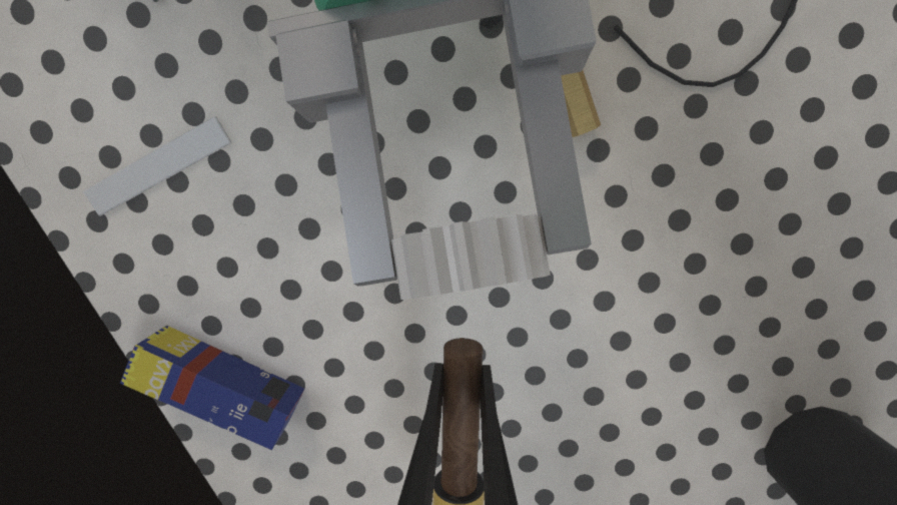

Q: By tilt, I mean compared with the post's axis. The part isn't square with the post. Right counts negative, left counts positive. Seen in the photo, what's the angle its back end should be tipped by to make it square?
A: -12°

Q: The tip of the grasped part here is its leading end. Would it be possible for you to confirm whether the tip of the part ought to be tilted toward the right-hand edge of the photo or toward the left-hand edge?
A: It ought to be tilted toward the left-hand edge.

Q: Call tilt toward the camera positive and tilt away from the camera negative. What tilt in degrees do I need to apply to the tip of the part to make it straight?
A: -21°

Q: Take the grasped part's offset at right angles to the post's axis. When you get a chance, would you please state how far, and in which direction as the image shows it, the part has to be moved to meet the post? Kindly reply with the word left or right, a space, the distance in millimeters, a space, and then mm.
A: left 3.1 mm

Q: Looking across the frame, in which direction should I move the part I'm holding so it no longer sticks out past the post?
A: To the left.

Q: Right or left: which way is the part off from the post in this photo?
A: It's off to the right.

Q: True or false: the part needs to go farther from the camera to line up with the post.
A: False

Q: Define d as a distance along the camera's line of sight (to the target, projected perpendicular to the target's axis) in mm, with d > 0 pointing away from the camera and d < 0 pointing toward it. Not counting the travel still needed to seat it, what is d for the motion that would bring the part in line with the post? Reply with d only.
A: -1.2

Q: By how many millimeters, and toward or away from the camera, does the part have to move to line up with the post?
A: 1.2 mm toward the camera.
